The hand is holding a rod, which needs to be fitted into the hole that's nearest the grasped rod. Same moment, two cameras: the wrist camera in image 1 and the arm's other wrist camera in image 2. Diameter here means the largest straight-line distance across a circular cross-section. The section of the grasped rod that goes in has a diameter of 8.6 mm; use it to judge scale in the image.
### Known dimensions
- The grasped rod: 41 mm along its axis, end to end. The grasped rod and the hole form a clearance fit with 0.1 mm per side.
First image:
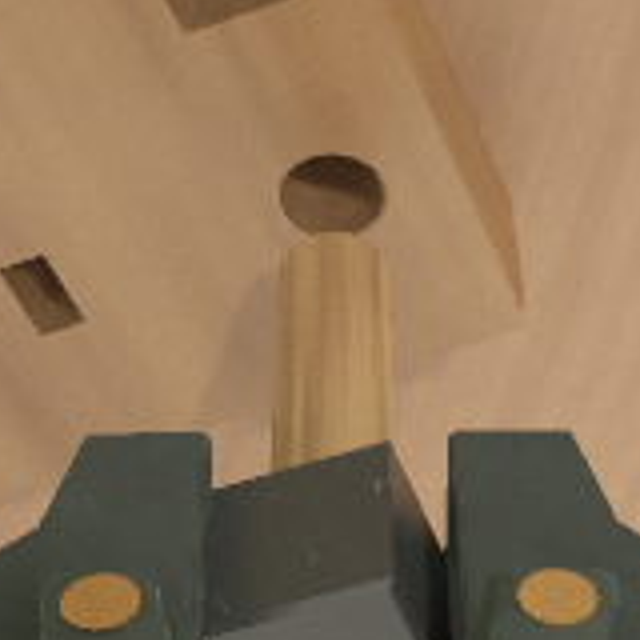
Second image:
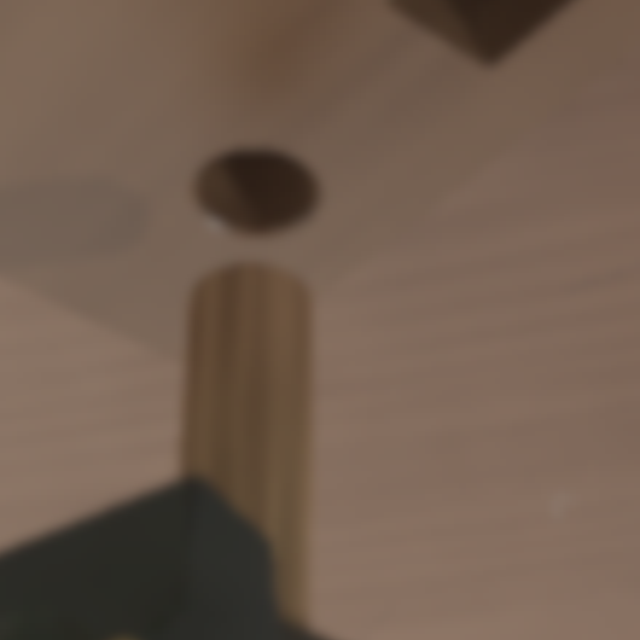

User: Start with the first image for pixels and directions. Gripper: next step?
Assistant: It's lined up and straight, so guide it straight in.
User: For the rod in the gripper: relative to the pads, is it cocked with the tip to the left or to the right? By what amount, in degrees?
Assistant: 0.4° right
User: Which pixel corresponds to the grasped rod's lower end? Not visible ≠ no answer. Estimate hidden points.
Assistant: (333, 271)
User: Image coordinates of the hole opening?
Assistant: (332, 199)
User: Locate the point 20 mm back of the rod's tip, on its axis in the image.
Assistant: (331, 445)
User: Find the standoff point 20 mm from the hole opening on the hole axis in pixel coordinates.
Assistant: (333, 356)
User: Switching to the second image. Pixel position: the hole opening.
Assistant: (255, 194)
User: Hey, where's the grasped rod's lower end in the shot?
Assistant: (251, 299)
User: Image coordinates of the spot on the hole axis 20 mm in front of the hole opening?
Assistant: (246, 422)
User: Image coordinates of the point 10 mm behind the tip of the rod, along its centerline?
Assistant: (247, 418)
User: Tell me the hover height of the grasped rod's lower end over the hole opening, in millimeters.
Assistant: 9.7
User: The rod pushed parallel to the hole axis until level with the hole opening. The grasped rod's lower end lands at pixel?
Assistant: (255, 194)
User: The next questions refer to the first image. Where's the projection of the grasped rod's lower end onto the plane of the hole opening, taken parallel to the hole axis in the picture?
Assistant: (332, 199)
